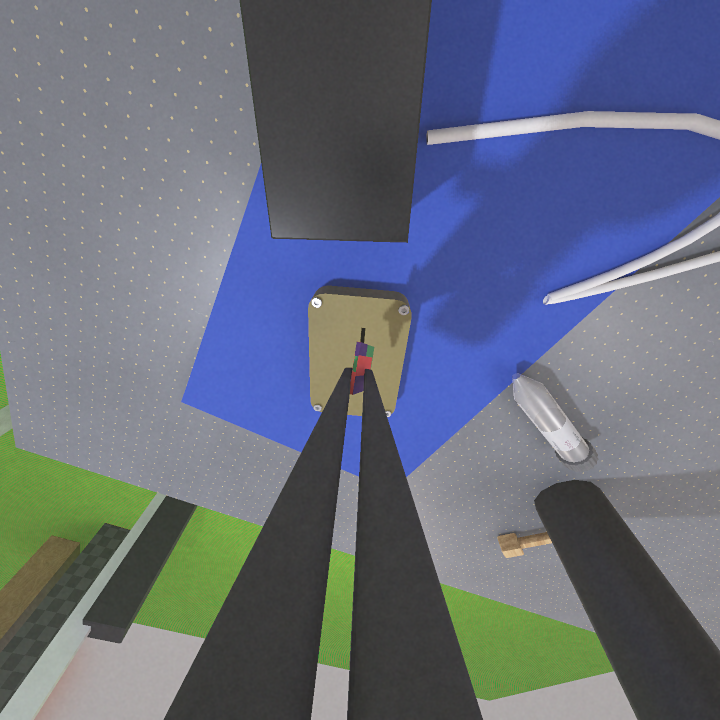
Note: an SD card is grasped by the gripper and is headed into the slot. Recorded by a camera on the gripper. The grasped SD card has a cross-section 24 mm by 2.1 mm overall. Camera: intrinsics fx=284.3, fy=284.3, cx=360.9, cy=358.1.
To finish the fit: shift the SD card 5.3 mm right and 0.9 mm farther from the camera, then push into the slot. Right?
Not yet. That move goes the wrong way. Tilt the SD card's tail end 13° right and 32° farther from the camera, pivoting on its leading end. Move the SD card 5.3 mm left and 0.9 mm farther from the camera. Then guide it straight in.
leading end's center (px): (369, 367)
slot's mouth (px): (362, 345)
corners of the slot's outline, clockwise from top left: (361, 327), (365, 328), (362, 361), (358, 361)
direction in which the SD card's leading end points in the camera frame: [0.23, 0.03, 0.97]
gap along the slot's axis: 27.4 mm
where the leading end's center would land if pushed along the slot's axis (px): (370, 344)
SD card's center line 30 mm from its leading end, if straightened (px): (368, 403)
